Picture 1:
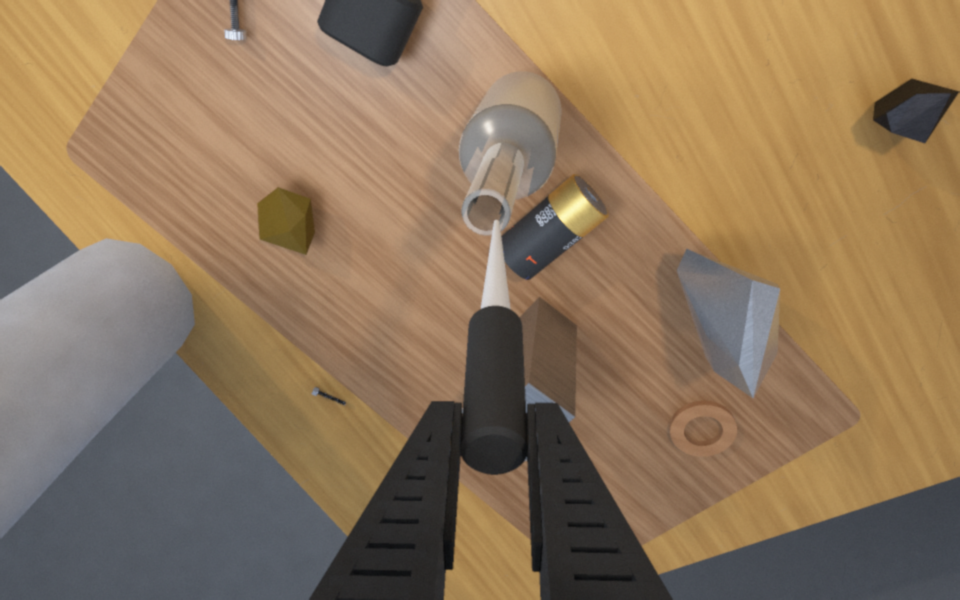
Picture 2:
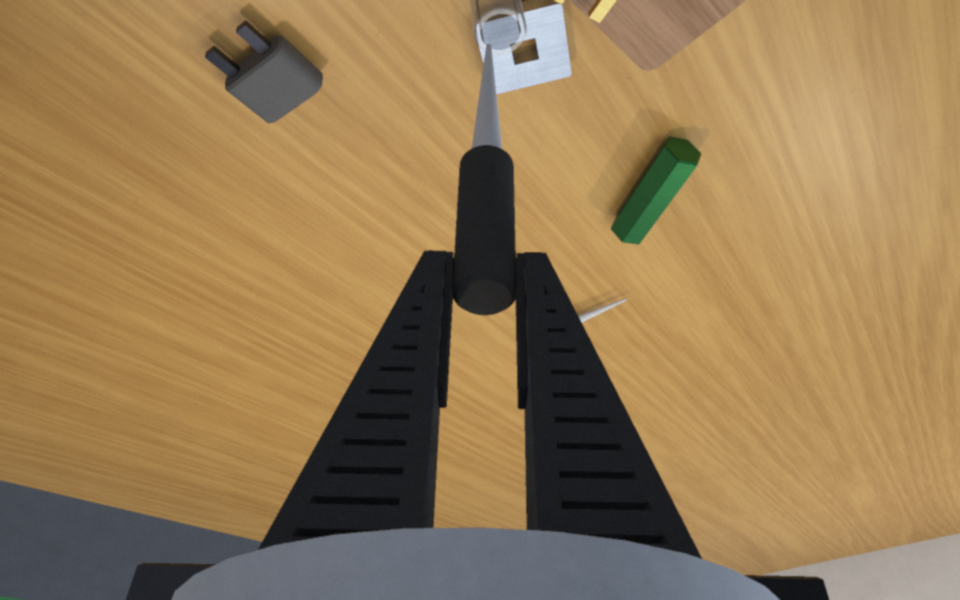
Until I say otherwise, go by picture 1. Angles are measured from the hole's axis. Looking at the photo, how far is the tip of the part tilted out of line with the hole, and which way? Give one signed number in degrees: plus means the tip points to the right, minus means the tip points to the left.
-8°
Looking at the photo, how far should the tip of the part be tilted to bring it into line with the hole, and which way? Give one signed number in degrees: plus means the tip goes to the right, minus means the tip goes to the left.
8°
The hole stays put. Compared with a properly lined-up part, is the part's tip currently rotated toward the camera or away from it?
The tip is rotated 4° toward the camera.
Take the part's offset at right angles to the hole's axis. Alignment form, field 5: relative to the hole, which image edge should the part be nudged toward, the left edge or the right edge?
Left edge
